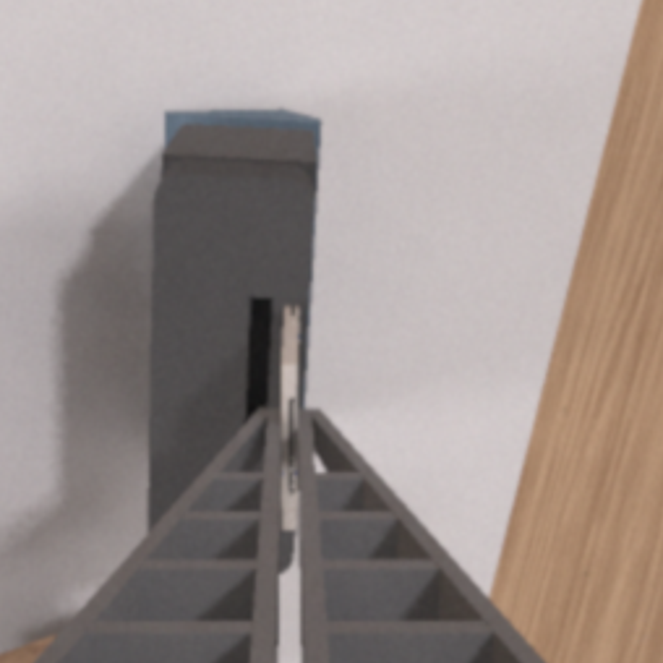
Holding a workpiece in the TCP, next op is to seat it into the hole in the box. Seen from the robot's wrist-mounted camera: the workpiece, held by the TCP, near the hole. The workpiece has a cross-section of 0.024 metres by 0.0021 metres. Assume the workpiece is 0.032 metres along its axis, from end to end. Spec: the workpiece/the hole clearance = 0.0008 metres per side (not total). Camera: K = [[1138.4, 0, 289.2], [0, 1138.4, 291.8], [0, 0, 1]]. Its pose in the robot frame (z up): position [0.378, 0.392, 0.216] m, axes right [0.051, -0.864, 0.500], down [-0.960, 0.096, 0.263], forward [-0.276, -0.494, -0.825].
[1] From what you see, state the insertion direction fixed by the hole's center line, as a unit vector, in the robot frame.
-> [0.00, -0.50, -0.86]
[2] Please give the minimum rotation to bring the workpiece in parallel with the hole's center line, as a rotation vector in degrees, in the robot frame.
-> [1, -2, 1]
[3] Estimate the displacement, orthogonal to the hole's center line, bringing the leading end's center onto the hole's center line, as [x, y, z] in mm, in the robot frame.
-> [-0.1, 4.8, -2.8]
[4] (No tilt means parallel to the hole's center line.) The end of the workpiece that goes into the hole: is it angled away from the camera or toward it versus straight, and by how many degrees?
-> Away from the camera, 3°
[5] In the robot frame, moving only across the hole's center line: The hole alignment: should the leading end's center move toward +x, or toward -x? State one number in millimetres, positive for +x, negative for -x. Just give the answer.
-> -0.1
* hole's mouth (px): [258, 371]
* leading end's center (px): [291, 377]
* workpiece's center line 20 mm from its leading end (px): [290, 419]
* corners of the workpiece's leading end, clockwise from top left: [285, 306], [298, 306], [298, 446], [285, 446]
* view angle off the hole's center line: 20 deg
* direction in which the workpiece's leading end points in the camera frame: [0.01, -0.23, 0.97]
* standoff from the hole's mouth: 2.2 mm
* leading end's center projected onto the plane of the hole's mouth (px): [291, 373]
